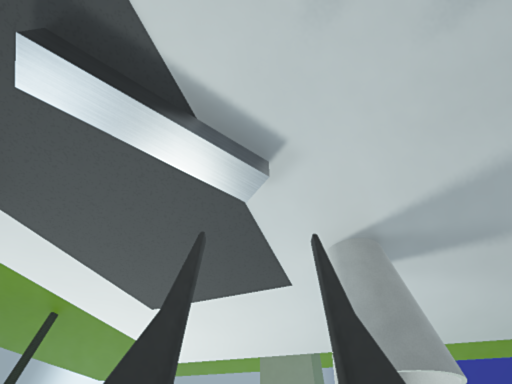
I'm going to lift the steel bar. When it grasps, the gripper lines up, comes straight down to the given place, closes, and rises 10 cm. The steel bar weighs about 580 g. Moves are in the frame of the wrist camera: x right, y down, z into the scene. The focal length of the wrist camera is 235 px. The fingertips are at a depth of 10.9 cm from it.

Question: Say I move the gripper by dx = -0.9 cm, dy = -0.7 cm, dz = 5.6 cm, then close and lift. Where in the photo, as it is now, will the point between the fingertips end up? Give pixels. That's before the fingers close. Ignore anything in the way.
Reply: [244, 211]

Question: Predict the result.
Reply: The fingers miss it, and close on air.
